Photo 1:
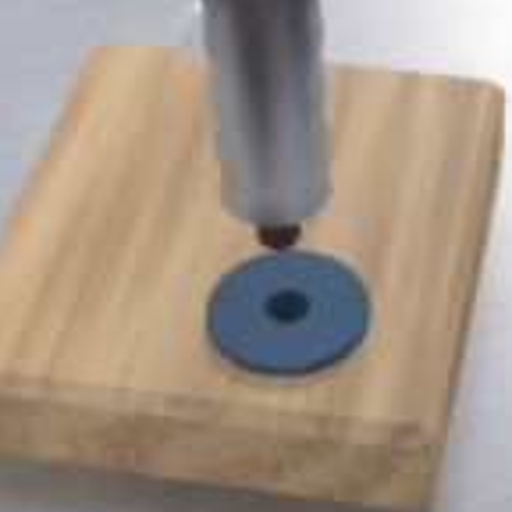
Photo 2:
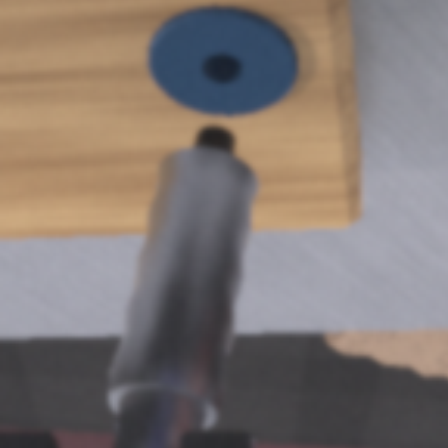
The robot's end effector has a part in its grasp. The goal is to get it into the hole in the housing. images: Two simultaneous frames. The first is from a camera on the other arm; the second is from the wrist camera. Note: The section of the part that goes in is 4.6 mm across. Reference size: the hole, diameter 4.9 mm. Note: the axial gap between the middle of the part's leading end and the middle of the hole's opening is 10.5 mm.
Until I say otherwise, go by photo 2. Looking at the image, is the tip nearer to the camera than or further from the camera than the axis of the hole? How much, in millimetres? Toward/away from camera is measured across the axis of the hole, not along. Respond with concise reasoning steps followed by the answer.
Photo 2: tip at [216, 138], hole at [222, 69]
Photo 1: tip at [279, 236], hole at [287, 306]
Let g be the gap along the axis, d the offset away from photo 2's camera, and s the offset to the right in photo 2
s ≈ 0.0 mm
In photo 2 it looks 7.7 mm out along the axis: 0.73 g + 0.69 d = 7.7
In photo 1 it looks 0.0 mm across the axis (right is positive): -0.86 d - 0.51 s = 0.0
Solving: g = 10.5 mm, d = 0.0 mm
Answer: 0.0 mm
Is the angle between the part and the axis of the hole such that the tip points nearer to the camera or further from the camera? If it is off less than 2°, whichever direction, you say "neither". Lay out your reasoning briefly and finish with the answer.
If it were straight, the part would be seen about 50° from end-on
It's seen about 51° from end-on
Its tail end leans 51 - 50 = 1° further from the camera, so its tip points nearer to the camera
Answer: neither
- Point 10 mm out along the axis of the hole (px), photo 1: [279, 239]
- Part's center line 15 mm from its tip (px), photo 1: [269, 114]
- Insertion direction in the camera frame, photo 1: [0.03, 0.63, 0.78]
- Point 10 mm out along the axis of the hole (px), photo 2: [216, 134]
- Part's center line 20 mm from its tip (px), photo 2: [186, 288]
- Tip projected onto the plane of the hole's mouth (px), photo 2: [222, 69]
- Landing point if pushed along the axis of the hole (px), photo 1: [287, 305]
